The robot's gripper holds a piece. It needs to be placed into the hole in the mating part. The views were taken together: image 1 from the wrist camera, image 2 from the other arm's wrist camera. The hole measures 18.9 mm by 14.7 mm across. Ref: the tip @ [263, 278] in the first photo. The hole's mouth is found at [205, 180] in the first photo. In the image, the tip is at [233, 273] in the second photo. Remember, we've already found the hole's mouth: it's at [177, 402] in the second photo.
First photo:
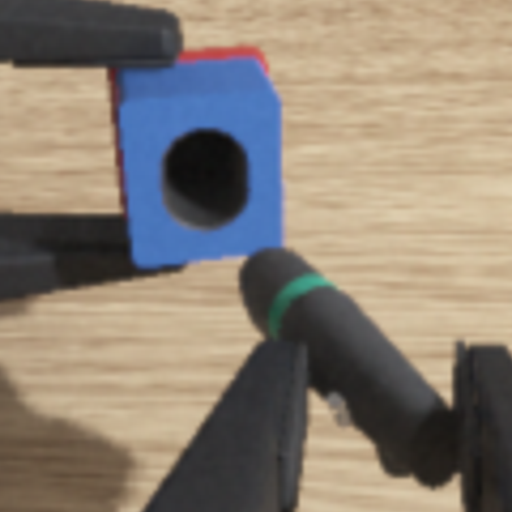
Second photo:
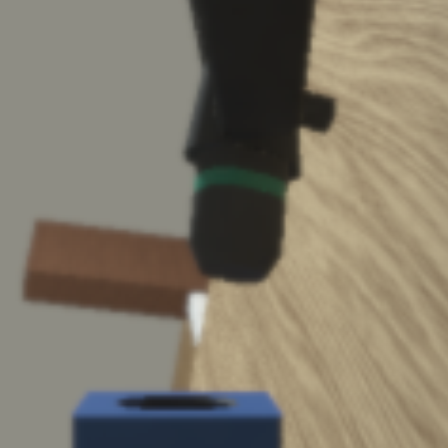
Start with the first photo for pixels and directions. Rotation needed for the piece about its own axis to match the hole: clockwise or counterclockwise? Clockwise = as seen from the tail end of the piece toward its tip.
Clockwise

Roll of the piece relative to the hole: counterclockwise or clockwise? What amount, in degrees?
Counterclockwise, 17°

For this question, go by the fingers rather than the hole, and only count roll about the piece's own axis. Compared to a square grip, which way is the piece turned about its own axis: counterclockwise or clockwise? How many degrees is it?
Counterclockwise, 14°

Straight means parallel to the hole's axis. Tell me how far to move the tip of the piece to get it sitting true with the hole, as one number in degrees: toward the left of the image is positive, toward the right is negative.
-18°

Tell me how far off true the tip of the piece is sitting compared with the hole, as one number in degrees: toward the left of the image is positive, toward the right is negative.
18°

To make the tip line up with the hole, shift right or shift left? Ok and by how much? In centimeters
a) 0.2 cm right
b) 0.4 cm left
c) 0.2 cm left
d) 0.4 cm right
b

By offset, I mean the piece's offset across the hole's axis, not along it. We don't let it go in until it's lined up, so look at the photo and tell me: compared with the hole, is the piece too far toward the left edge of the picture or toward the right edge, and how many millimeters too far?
Toward the right edge, 4 mm

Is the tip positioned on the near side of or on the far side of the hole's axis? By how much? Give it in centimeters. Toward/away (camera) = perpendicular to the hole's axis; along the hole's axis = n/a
Far side, 1.1 cm

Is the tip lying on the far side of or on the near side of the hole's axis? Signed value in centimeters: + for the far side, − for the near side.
1.1

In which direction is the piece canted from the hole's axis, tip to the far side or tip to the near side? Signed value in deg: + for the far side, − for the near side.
-11

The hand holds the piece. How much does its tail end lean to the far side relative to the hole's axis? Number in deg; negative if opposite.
11
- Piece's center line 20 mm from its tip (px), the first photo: [327, 341]
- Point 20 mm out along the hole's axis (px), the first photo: [219, 227]
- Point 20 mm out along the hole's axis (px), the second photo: [177, 282]
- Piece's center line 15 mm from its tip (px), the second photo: [240, 193]
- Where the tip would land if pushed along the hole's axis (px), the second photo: [232, 396]
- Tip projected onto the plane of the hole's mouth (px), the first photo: [245, 224]

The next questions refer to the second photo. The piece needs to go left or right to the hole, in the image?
Left

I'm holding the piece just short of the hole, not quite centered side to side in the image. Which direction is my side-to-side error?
Rightward.
